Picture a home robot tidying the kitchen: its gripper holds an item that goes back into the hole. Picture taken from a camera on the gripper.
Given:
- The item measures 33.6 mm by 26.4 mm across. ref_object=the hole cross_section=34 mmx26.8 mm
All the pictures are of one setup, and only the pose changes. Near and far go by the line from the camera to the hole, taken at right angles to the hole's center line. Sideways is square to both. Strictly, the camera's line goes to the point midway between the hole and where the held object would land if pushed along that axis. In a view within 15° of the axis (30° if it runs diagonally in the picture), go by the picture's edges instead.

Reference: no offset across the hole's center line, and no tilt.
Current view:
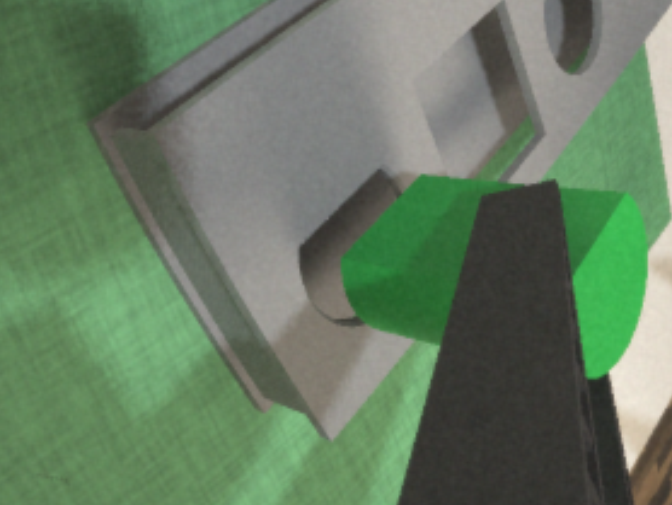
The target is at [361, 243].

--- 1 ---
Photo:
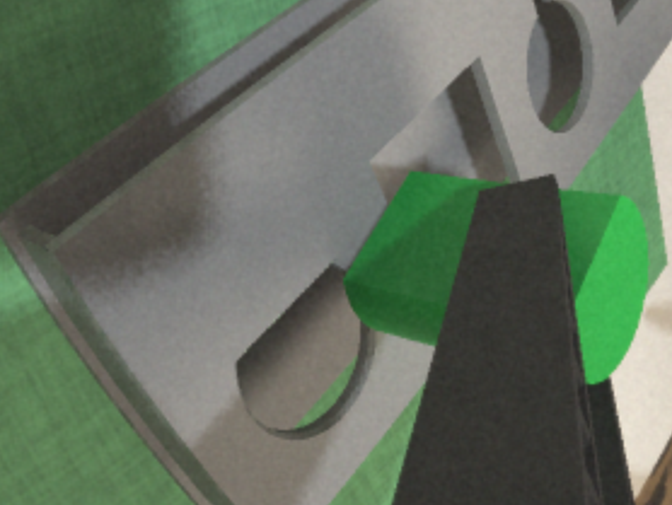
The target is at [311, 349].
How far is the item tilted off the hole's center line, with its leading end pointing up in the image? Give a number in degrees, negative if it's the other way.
0.7
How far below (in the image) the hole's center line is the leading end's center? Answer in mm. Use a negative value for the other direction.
-23.0
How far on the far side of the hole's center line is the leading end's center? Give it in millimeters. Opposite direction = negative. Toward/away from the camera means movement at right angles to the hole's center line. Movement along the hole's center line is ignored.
17.2
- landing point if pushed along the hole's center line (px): [396, 251]

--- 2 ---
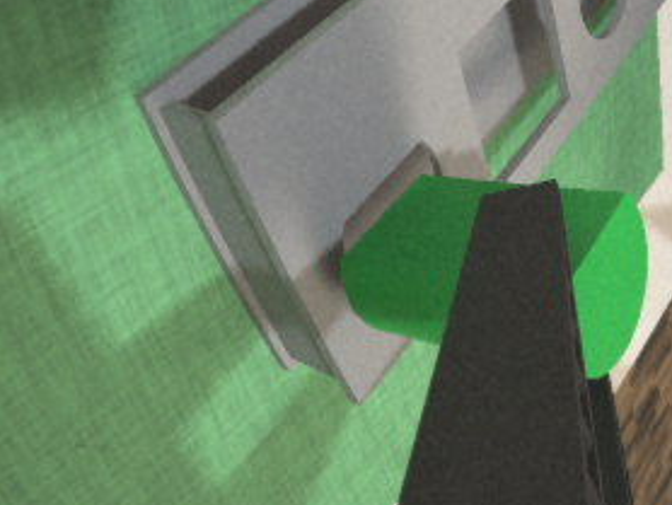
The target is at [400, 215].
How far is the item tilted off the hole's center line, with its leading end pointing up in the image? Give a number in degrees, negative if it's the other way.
-5.9
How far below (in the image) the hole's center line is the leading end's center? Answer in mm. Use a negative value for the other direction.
7.2
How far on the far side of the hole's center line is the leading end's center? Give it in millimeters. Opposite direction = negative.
-5.1
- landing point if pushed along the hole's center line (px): [376, 243]

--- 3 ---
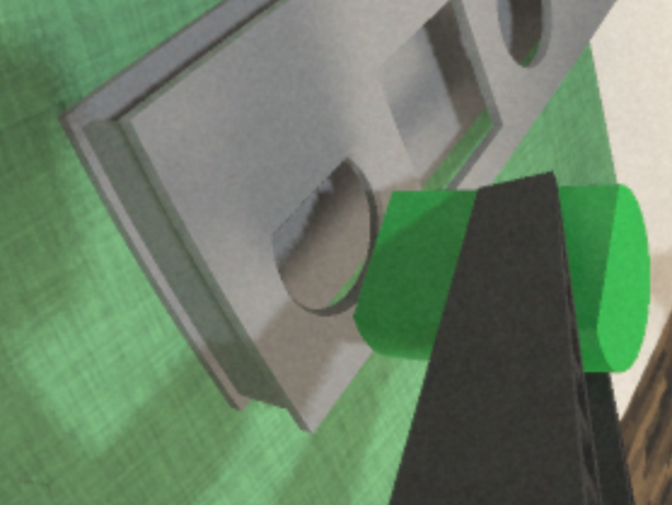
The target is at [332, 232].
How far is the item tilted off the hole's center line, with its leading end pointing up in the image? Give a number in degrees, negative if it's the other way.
-3.4
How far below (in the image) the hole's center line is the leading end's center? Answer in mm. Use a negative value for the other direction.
7.1
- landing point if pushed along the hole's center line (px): [331, 265]

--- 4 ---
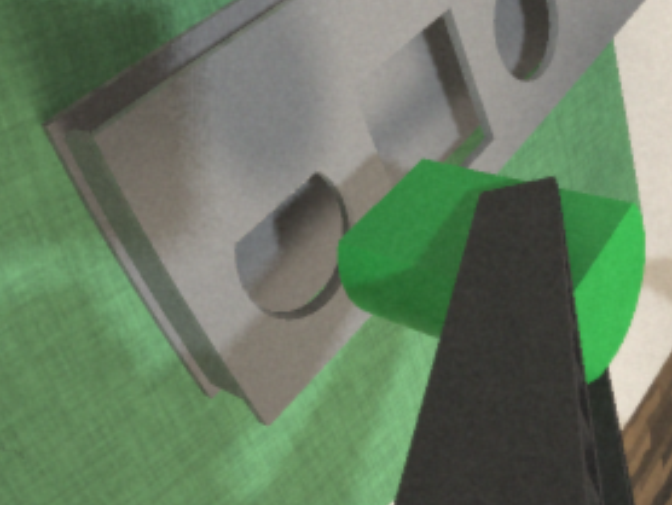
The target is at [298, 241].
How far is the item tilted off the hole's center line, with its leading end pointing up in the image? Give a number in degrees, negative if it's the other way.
4.8
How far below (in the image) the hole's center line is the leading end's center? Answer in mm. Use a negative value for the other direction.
-6.0
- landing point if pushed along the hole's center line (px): [301, 215]

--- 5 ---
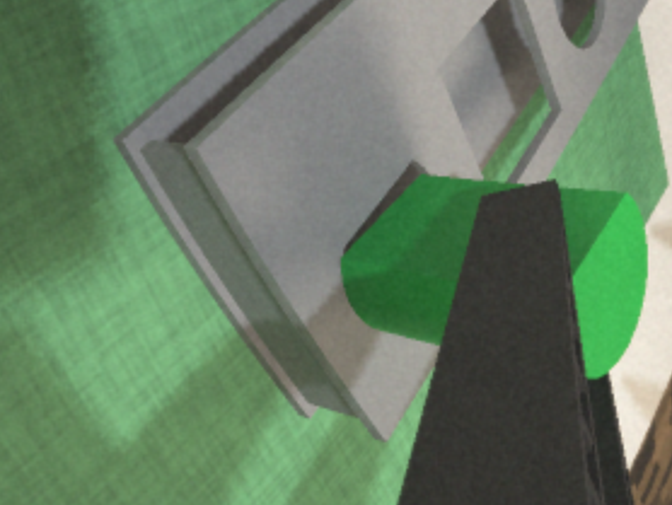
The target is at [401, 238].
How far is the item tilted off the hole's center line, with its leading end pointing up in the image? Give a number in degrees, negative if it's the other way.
2.3
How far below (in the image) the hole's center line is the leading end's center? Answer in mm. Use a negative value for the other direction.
2.6
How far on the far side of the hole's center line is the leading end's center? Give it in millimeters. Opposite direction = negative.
-1.8
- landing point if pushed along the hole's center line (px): [394, 250]

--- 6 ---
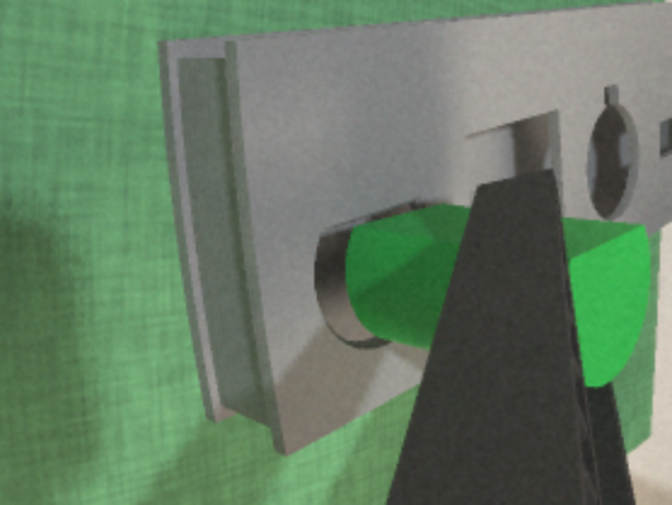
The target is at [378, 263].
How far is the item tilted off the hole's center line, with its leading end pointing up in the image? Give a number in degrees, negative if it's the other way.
0.0
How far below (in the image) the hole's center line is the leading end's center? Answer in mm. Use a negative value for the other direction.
-1.7
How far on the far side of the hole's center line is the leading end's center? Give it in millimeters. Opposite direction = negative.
4.2
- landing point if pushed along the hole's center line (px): [393, 257]

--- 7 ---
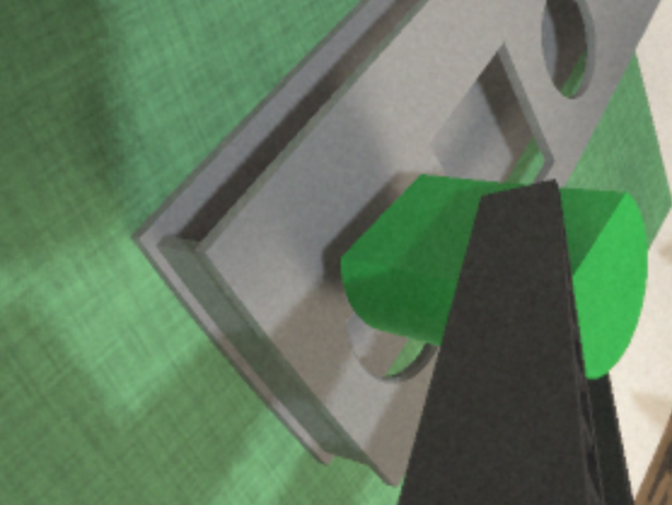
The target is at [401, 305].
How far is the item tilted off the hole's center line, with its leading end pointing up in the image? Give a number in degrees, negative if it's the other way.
3.5
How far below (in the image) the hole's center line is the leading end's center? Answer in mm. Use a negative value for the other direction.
-11.5
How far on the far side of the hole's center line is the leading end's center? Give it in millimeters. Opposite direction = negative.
-15.5
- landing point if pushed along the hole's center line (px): [361, 246]
